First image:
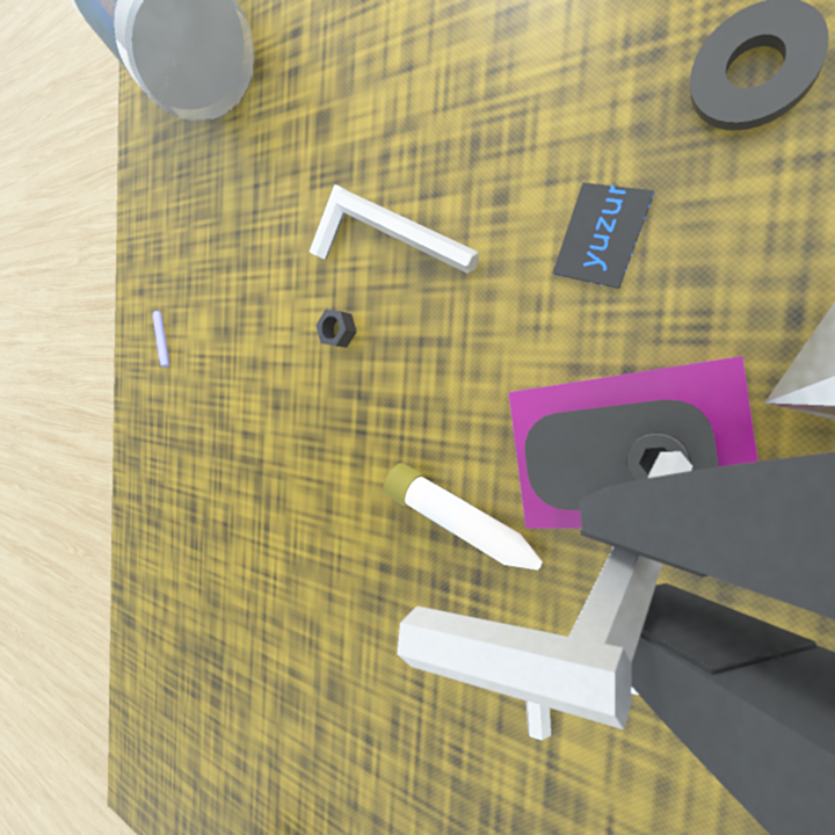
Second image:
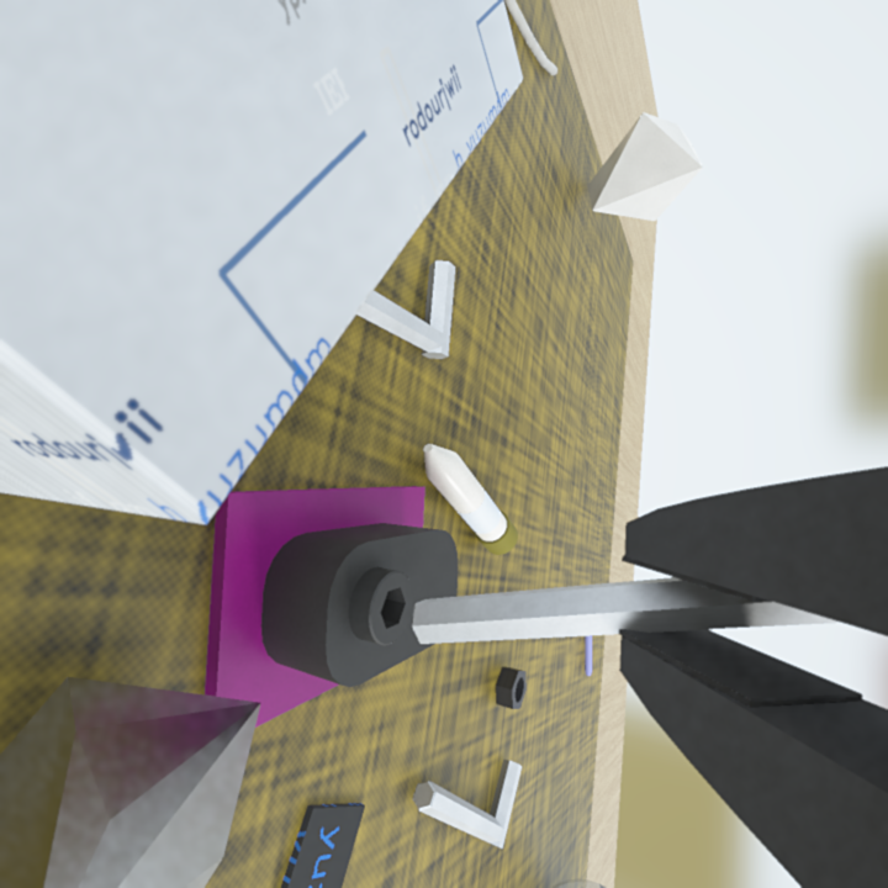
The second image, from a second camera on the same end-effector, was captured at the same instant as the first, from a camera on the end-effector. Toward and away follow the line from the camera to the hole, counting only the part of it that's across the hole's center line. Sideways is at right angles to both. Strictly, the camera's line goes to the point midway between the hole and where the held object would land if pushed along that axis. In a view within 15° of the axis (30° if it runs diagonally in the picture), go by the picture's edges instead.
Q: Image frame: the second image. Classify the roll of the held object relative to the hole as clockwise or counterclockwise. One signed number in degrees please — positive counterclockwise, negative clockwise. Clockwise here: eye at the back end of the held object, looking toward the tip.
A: -1.9
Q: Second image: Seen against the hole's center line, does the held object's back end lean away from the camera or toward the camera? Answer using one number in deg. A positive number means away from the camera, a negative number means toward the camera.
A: +0.9
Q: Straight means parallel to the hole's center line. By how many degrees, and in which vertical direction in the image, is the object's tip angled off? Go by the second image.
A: 14.0° down
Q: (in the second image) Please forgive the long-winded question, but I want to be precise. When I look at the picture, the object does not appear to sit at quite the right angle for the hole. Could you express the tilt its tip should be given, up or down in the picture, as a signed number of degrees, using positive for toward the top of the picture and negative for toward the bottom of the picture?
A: +14.0°
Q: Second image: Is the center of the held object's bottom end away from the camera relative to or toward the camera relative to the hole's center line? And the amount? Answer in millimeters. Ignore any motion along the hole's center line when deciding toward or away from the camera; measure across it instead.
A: toward, 4 mm
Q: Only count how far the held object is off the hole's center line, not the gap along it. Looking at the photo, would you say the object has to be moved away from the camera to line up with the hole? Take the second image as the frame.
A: Yes
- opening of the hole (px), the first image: (656, 462)
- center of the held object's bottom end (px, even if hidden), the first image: (672, 465)
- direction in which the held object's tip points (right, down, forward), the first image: [0.55, -0.26, 0.79]
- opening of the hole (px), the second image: (393, 607)
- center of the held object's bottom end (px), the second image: (420, 621)
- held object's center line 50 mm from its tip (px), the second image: (687, 602)
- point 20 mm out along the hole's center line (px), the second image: (473, 625)
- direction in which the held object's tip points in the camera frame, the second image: [-0.89, 0.20, 0.40]
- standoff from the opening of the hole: 10 mm
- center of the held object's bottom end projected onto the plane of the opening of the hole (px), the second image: (380, 611)
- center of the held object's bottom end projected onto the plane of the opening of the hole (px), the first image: (675, 461)
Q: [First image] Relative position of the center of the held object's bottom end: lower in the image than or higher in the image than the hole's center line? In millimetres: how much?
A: higher, 1 mm
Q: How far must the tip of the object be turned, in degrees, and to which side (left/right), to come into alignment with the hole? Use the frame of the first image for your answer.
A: 3.7 degrees, left
